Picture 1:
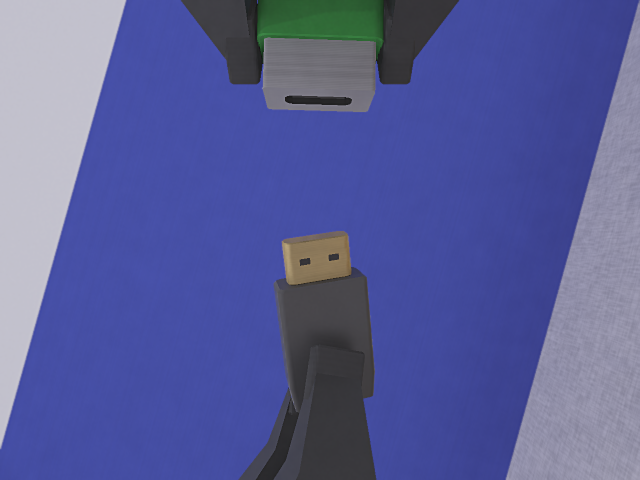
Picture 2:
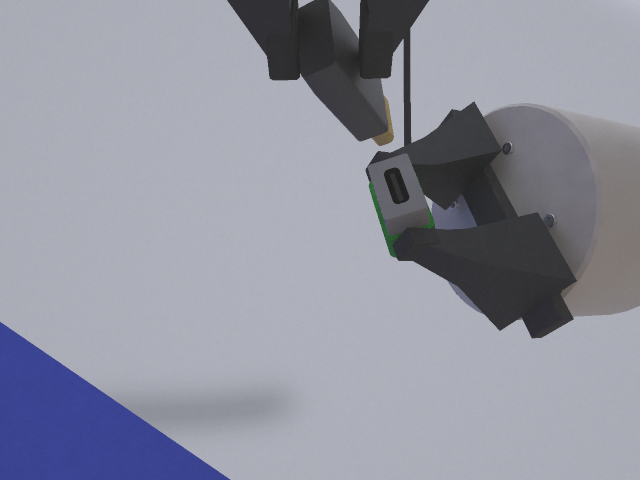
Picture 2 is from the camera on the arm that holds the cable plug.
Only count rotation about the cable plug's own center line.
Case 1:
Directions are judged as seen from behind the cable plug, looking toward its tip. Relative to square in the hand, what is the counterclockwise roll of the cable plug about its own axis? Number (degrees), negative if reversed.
5
